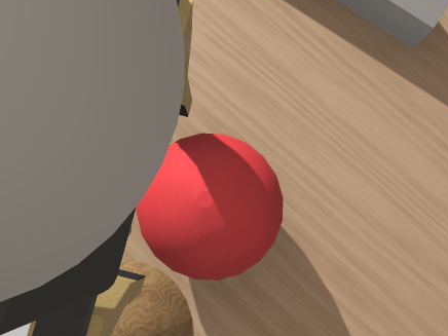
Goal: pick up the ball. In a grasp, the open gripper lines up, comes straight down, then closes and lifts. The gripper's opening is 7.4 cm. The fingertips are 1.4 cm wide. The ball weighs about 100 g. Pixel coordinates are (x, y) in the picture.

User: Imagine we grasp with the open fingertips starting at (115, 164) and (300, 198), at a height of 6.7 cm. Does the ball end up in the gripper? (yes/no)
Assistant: no
